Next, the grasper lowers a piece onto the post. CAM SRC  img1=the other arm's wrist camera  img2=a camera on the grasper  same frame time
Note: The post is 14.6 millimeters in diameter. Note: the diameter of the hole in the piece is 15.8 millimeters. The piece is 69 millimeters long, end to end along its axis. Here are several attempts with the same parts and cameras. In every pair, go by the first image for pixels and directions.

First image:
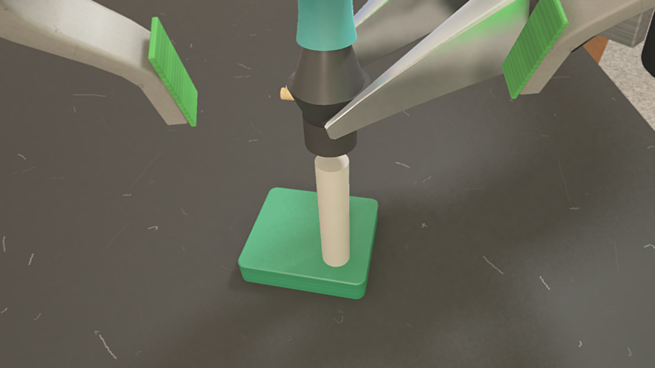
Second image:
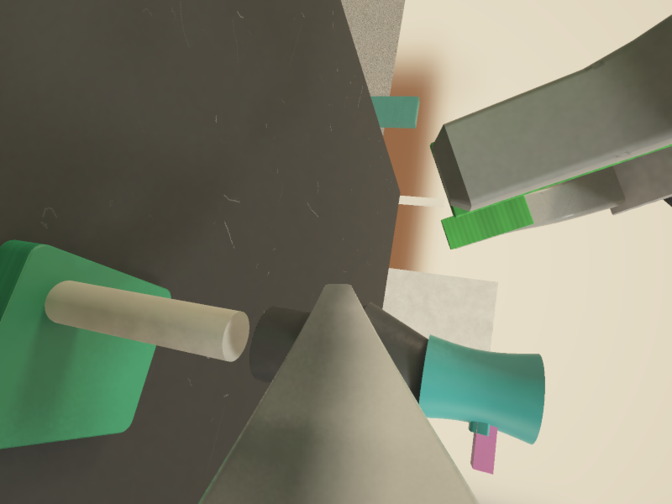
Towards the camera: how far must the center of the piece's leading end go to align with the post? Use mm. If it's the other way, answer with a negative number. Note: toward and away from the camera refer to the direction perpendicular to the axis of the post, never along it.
0.0
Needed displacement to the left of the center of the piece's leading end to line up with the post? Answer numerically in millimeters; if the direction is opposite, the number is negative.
0.0
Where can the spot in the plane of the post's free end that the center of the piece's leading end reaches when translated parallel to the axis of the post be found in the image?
(331, 160)
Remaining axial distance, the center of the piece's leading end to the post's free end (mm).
10.2 mm

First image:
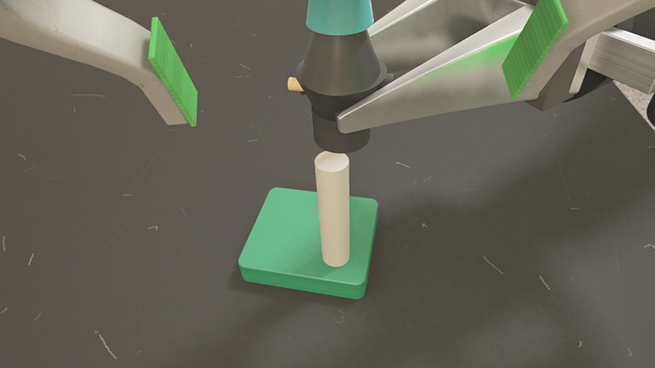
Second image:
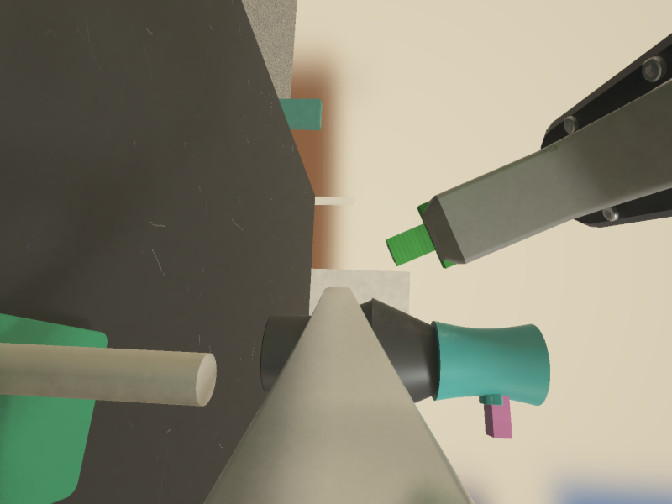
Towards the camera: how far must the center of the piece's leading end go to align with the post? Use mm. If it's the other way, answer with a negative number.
-9.0
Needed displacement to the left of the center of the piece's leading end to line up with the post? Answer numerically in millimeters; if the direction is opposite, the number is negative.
4.4
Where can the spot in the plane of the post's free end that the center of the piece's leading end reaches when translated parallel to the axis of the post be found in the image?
(342, 174)
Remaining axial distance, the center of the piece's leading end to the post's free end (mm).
19.2 mm
